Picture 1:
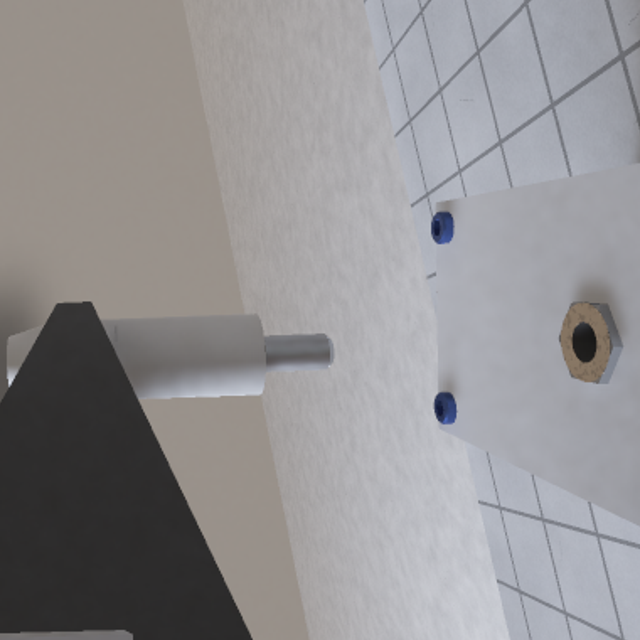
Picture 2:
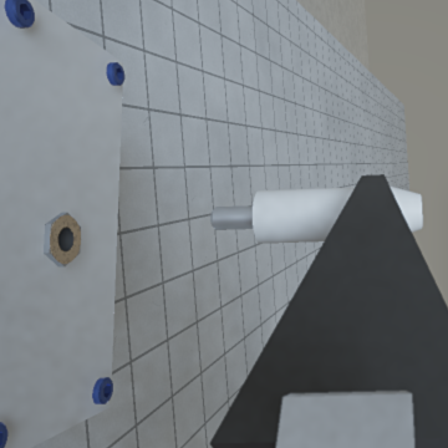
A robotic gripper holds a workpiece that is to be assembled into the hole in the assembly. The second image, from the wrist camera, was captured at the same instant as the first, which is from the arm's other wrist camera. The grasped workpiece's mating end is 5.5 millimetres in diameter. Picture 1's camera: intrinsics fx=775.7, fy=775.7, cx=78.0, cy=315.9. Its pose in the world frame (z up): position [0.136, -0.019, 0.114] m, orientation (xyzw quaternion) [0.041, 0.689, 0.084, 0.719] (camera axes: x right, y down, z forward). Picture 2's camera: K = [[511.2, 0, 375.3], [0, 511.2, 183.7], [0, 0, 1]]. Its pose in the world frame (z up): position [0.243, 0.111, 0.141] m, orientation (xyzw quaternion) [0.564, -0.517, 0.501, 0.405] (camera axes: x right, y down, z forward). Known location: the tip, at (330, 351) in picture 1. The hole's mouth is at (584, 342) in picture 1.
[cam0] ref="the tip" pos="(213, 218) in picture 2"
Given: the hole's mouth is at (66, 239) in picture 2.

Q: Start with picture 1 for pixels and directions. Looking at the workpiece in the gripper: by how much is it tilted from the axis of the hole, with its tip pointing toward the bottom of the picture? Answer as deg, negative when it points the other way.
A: 0
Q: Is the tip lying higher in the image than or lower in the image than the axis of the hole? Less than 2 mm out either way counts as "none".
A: none
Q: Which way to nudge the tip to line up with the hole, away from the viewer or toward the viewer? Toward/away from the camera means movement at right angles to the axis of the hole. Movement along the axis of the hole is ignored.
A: Toward
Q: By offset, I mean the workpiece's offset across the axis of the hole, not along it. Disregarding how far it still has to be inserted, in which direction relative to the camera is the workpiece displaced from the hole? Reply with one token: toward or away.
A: away
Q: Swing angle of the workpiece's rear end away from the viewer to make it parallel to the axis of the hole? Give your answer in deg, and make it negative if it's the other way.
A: 0
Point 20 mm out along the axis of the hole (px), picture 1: (444, 348)
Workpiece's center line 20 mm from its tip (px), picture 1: (197, 356)
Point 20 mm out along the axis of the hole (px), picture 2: (148, 236)
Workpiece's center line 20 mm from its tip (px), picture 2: (297, 215)
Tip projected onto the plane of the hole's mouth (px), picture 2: (66, 224)
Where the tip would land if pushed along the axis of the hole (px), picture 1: (570, 341)
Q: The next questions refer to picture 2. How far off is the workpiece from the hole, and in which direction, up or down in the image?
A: 4 mm up
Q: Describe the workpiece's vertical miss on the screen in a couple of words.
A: Too far up
